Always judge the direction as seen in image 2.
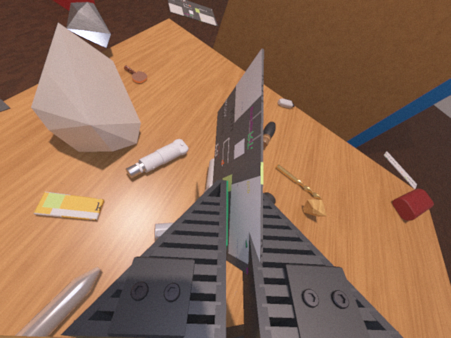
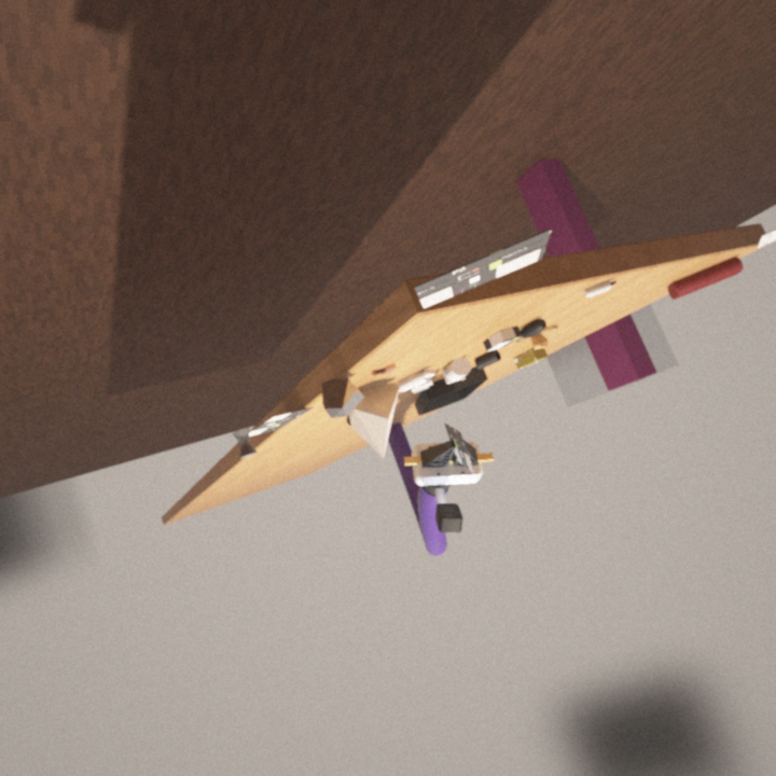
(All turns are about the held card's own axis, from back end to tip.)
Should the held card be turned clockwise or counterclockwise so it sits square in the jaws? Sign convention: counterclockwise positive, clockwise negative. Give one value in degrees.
-18
